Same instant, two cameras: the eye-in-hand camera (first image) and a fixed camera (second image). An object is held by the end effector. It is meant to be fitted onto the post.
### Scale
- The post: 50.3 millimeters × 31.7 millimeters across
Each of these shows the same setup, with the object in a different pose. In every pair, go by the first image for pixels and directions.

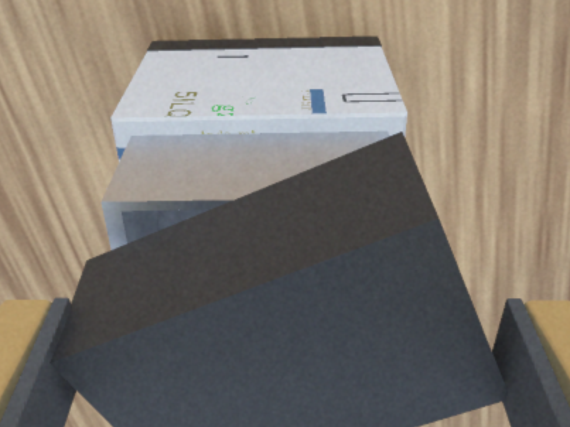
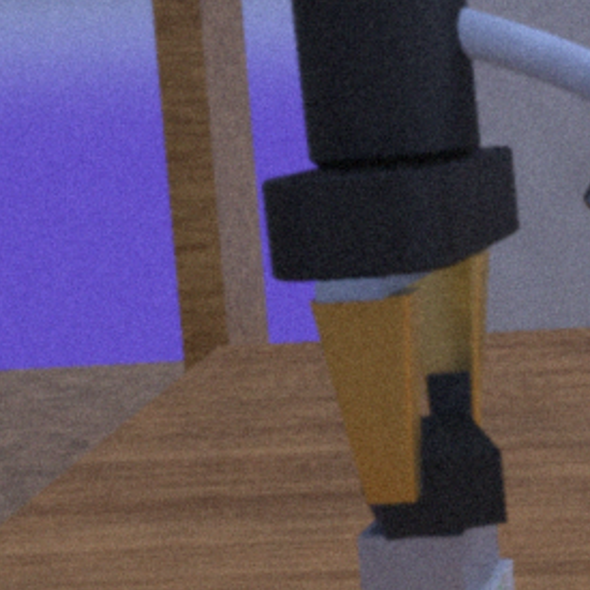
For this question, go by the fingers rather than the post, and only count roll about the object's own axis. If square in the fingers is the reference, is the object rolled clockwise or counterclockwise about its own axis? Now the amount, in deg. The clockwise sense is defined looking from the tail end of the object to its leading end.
Counterclockwise, 24°
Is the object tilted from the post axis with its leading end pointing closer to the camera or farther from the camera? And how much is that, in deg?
Closer, 1°
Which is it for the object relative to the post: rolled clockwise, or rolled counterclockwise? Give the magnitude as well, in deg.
Counterclockwise, 24°
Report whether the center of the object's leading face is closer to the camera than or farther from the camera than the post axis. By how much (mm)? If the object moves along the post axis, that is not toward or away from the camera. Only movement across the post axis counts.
Closer, 2 mm
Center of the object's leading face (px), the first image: (283, 277)
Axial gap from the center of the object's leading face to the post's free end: 3 mm

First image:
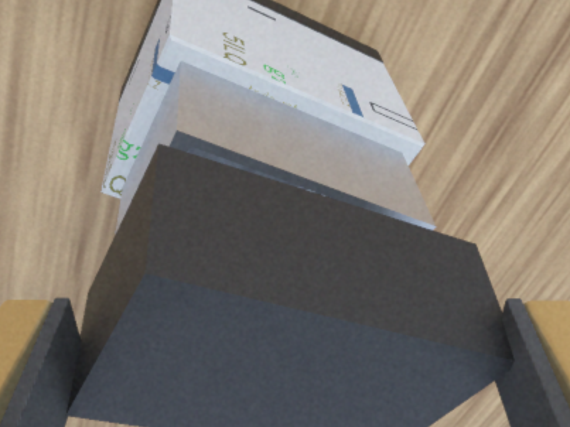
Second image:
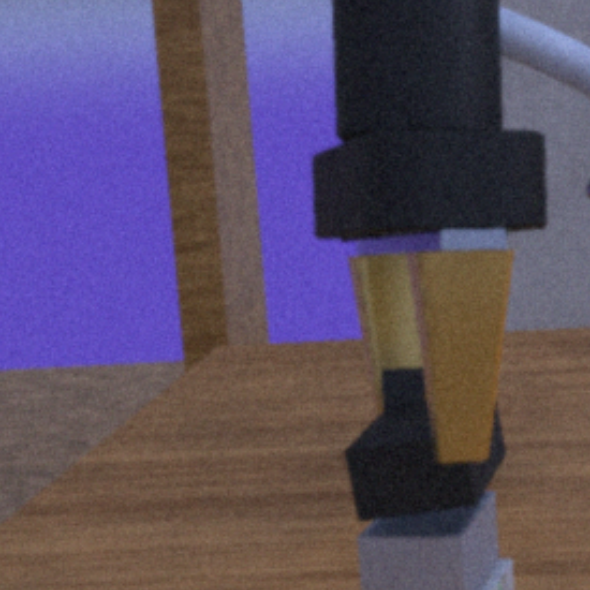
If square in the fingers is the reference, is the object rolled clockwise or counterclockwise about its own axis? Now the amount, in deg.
Clockwise, 27°
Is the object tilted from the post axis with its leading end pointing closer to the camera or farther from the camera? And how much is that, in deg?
Closer, 7°
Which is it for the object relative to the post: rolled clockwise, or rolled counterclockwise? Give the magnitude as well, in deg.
Counterclockwise, 2°
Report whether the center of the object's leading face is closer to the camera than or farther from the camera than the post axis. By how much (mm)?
Closer, 3 mm
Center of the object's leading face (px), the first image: (279, 267)
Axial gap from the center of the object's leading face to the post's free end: 8 mm

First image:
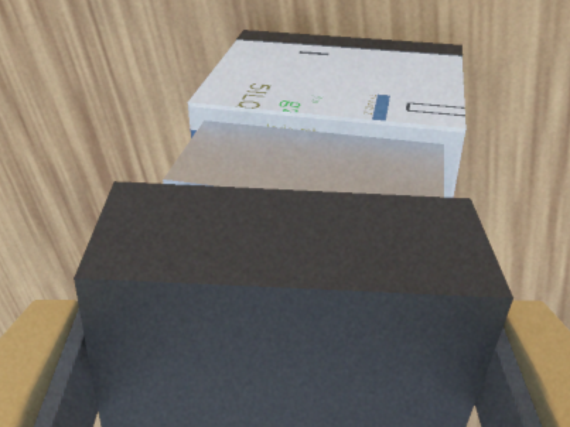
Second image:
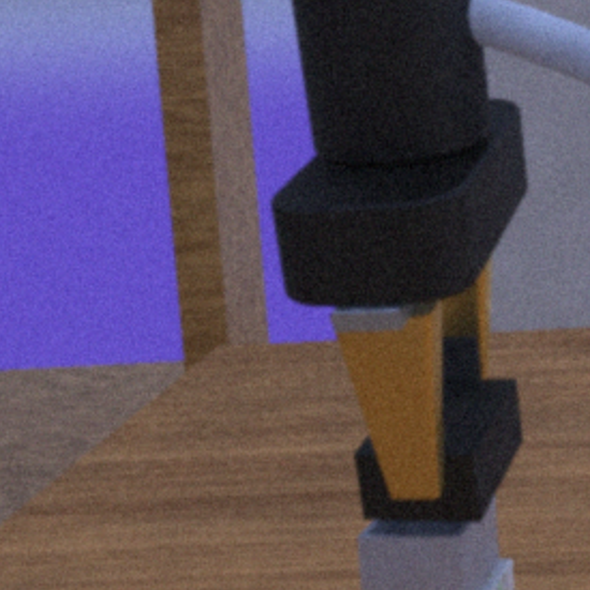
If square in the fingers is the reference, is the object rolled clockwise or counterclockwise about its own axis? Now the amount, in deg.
Clockwise, 3°
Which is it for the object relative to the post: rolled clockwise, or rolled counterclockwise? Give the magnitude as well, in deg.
Clockwise, 3°
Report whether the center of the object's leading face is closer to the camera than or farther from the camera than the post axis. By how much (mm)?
Closer, 6 mm
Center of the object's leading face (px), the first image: (286, 276)
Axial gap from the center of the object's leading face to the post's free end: 11 mm

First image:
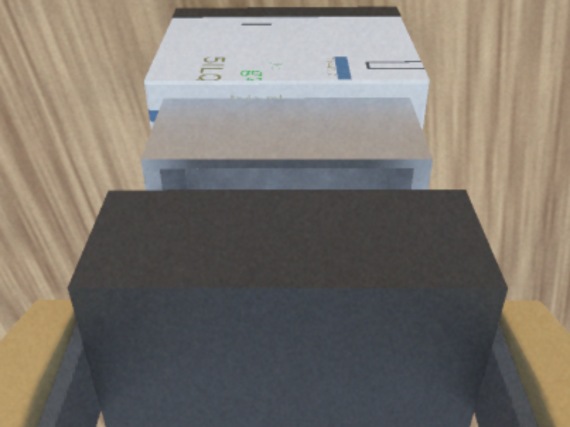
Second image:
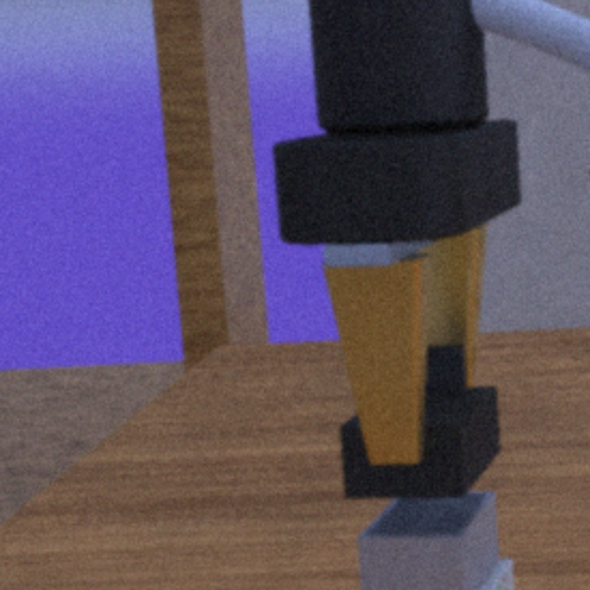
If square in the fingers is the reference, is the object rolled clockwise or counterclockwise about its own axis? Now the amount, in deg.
0°
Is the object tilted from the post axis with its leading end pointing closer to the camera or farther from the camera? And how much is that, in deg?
0°
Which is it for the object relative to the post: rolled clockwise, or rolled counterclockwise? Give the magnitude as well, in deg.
0°
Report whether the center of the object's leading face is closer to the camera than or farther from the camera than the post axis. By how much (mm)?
0 mm
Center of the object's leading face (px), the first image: (286, 276)
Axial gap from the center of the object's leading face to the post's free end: 12 mm

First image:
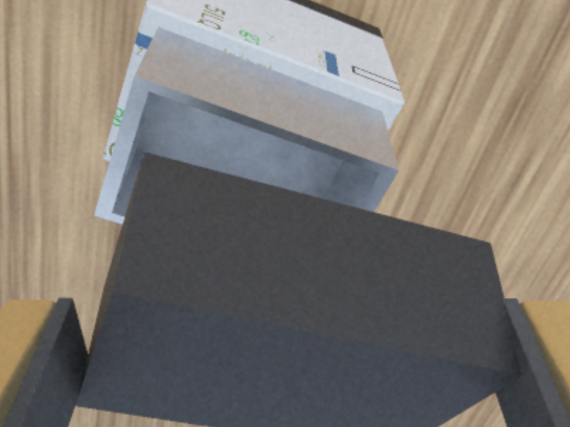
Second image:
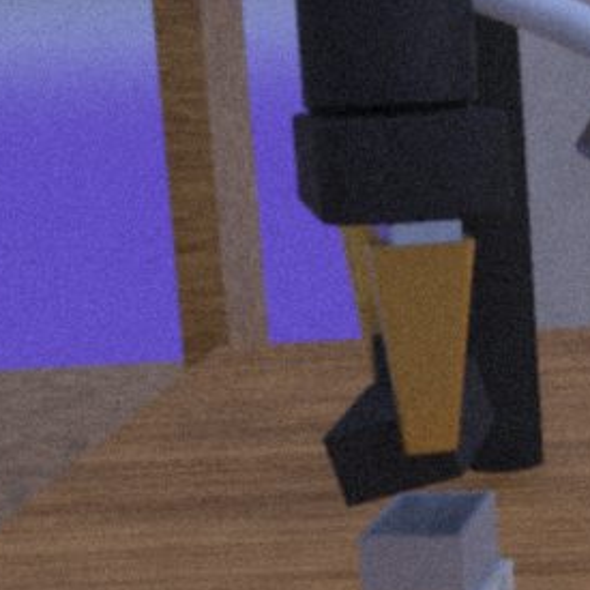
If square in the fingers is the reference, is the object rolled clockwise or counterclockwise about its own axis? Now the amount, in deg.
Clockwise, 21°
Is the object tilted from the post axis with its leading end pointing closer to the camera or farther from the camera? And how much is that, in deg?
Closer, 15°
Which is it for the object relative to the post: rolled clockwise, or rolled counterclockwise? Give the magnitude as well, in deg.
Counterclockwise, 1°
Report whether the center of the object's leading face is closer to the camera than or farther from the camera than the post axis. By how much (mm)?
Farther, 1 mm
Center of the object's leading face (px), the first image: (286, 263)
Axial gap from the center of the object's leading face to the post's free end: 19 mm
